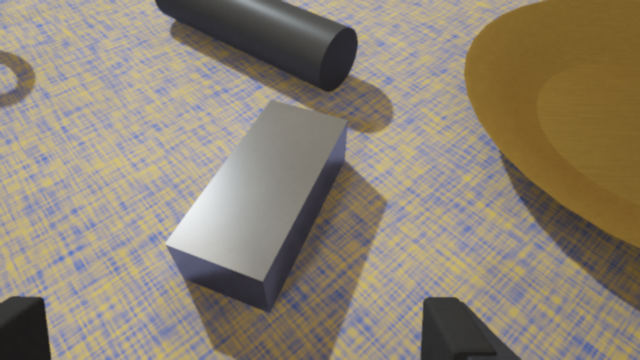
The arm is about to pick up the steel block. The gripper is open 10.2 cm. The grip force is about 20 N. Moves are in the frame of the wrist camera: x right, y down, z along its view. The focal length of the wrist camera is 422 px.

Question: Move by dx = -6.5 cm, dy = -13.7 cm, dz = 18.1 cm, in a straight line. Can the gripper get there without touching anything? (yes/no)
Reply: no

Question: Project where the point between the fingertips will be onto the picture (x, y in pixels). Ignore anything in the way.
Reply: (194, 42)

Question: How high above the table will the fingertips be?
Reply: -0.5 cm
